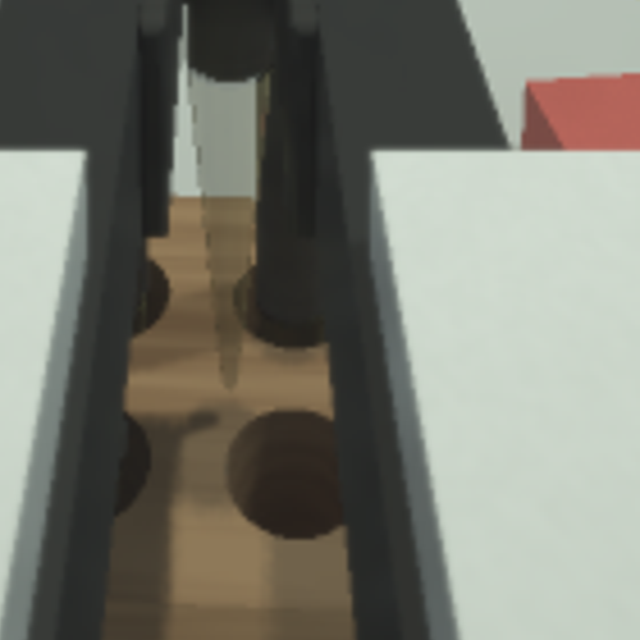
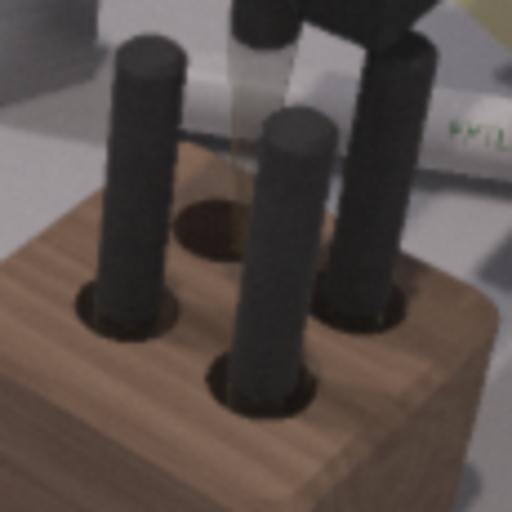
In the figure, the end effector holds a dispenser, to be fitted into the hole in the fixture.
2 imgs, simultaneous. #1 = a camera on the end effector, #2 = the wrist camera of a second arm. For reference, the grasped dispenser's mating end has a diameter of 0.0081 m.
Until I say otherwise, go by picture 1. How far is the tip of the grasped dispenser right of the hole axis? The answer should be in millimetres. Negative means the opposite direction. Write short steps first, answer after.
Lower end at [229, 383], hole at [295, 470]
Gap along the axis ≈ 3.7 mm
Pushed straight in, it lands at [229, 414]
Its miss has a component of 65.6 px left
Scale that way ≈ 10.24 px/mm
Offset = 65.6 / 10.24 = 6.4 mm
So: -6.4
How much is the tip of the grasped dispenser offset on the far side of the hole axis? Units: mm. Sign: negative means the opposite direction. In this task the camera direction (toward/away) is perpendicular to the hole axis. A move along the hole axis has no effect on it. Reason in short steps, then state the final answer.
Picture 1: lower end at [229, 383], hole at [295, 470]
Picture 2: lower end at [240, 251], hole at [223, 230]
Let g be the gap along the axis, d the offset away from picture 1's camera, and s the offset to the right in picture 1
s ≈ -6.4 mm
In picture 1 it looks 6.6 mm out along the axis: 0.67 g + 0.75 d + 0.03 s = 6.6
In picture 2 it looks -2.3 mm out along the axis: 0.78 g - 0.54 d + 0.32 s = -2.3
Solving: g = 3.7 mm, d = 5.8 mm
So: 5.8
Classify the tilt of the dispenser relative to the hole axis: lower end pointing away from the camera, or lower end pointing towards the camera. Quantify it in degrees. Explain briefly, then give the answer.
Lower end at [229, 383]
30 mm back along its center line: [229, 103]
If it were straight, that would be at [229, 114]
The difference has a component of 11.1 px away from the camera
At about 6.65 px/mm, that's 11.1 / 6.65 = 1.7 mm
Its tail end leans asin(1.7 / 30) = 3° that way, so its lower end points towards the camera
So: towards, 3°
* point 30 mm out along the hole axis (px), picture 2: [248, 40]
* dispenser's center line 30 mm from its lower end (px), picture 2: [261, 62]
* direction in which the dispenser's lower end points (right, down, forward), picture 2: [0.02, 0.71, 0.71]
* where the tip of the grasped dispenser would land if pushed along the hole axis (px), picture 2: [237, 273]
